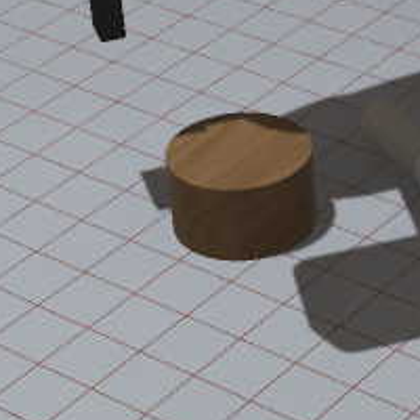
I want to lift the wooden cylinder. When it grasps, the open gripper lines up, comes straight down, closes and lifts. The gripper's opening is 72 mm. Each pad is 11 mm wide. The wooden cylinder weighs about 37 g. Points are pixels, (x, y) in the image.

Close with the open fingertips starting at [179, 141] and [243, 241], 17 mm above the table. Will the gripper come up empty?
No
